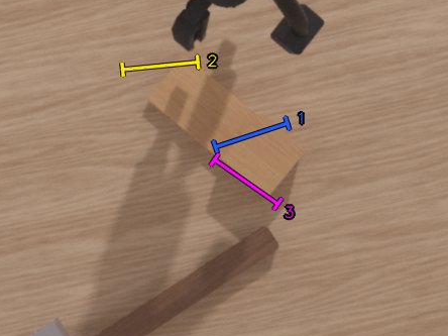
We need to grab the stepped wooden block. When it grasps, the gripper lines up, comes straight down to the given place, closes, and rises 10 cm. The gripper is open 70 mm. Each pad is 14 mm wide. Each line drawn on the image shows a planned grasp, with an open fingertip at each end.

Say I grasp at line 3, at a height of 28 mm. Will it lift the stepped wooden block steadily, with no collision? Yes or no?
Yes
